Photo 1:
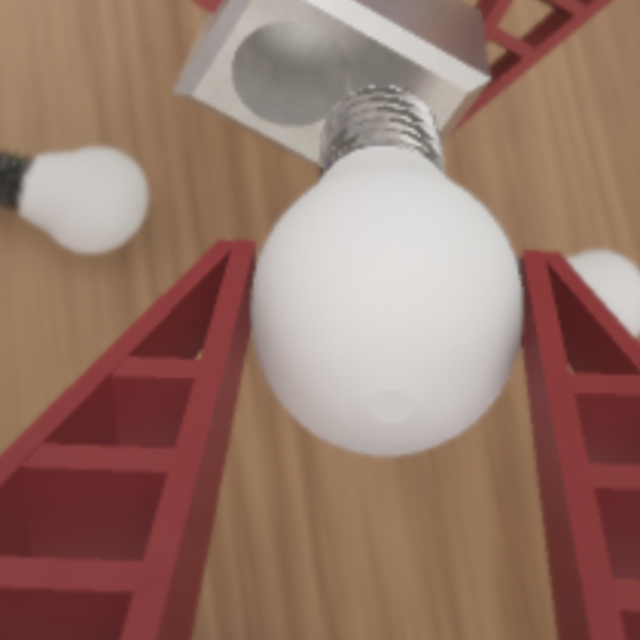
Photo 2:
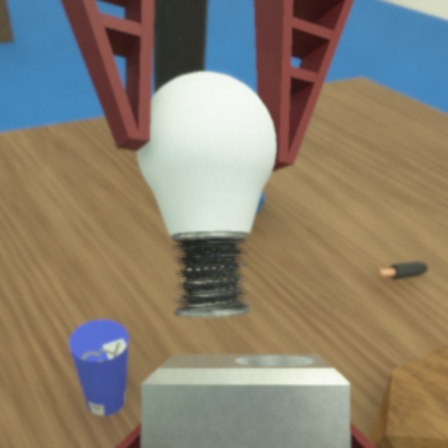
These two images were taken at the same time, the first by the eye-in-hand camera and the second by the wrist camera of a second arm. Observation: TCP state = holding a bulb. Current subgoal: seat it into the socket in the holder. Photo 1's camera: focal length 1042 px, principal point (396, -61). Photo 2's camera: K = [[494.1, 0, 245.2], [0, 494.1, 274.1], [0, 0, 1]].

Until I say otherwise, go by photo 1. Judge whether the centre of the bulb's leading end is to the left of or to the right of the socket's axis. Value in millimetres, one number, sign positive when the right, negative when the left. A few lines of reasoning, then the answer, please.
Leading end at (380, 134), socket at (290, 74)
Gap along the axis ≈ 8.6 mm
Pushed straight in, it lands at (382, 98)
Its miss has a component of 93.9 px to the right
Scale that way ≈ 8.12 px/mm
Offset = 93.9 / 8.12 = 11.6 mm
Answer: 11.6
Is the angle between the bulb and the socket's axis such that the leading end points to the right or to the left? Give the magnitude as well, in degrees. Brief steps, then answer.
Leading end at (380, 134)
30 mm back along its center line: (387, 308)
If it were straight, that would be at (370, 313)
The difference has a component of 16.1 px to the right
At about 11.21 px/mm, that's 16.1 / 11.21 = 1.4 mm
Its tail end leans asin(1.4 / 30) = 3° that way, so its leading end points to the left
Answer: 3° left
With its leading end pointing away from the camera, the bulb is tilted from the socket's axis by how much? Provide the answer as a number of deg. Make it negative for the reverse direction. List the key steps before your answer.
Leading end at (380, 134)
30 mm back along its center line: (387, 308)
If it were straight, that would be at (370, 313)
The difference has a component of 6.1 px nearer to the camera
At about 9.1 px/mm, that's 6.1 / 9.1 = 0.7 mm
Its tail end leans asin(0.7 / 30) = 1° that way, so its leading end points further from the camera
Answer: 1
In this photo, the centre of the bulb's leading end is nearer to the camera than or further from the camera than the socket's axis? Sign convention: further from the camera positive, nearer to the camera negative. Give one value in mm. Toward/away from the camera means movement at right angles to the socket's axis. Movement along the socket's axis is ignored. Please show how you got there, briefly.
Photo 1: leading end at (380, 134), socket at (290, 74)
Photo 2: leading end at (212, 313), socket at (275, 360)
Let g be the gap along the axis, d the offset away from photo 1's camera, and s the offset to the right in photo 1
s ≈ 11.6 mm
In photo 1 it looks 4.5 mm out along the axis: 0.48 g + 0.87 d - 0.08 s = 4.5
In photo 2 it looks 8.0 mm out along the axis: 0.99 g + 0.12 d - 0.06 s = 8.0
Solving: g = 8.6 mm, d = 1.5 mm
Answer: 1.5
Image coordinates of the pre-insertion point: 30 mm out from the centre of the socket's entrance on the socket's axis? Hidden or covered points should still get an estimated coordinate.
(256, 223)
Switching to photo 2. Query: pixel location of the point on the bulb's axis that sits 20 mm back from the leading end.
(208, 200)
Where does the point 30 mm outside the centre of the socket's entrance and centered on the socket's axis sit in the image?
(274, 196)
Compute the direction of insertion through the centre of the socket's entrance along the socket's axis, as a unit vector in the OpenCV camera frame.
[0.00, 1.00, -0.04]
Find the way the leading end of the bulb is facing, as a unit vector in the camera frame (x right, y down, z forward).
[0.03, 1.00, 0.00]
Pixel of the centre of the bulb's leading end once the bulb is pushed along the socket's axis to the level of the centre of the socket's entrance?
(212, 363)
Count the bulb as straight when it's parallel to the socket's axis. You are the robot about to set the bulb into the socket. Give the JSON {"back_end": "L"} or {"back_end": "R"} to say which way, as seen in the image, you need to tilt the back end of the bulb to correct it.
{"back_end": "R"}
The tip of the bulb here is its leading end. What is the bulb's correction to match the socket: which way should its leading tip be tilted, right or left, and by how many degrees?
Left, 2 degrees
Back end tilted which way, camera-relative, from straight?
Toward the camera.
